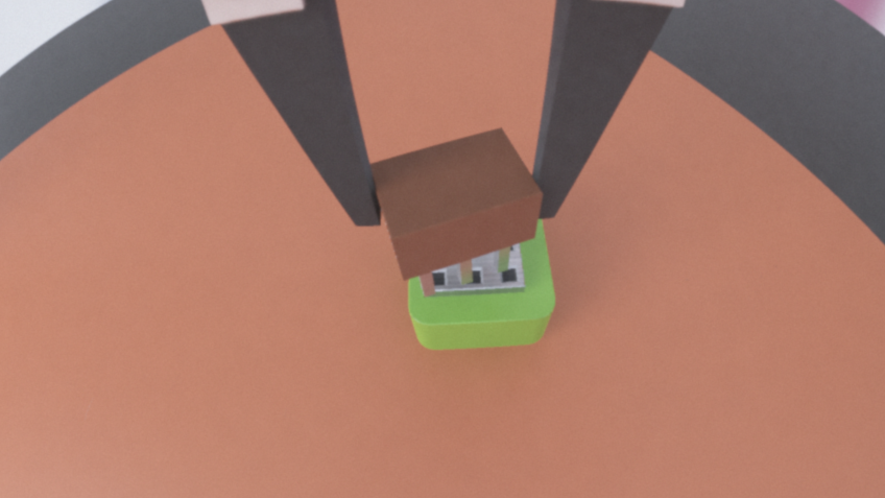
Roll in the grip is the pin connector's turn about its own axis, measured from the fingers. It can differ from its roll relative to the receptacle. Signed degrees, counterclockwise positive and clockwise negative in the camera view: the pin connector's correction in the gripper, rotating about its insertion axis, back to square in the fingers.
-17°
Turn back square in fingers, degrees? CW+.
+17°
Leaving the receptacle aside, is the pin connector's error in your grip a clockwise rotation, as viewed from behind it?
No
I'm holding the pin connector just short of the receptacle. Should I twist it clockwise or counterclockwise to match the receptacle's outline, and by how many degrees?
Clockwise, 17 degrees.
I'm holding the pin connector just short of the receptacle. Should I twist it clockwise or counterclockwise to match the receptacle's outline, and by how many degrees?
Clockwise, 17 degrees.
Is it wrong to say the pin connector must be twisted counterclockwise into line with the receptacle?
Yes
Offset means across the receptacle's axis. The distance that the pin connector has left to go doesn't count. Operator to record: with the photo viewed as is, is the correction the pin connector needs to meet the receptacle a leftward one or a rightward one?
Rightward
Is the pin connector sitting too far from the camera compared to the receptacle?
No
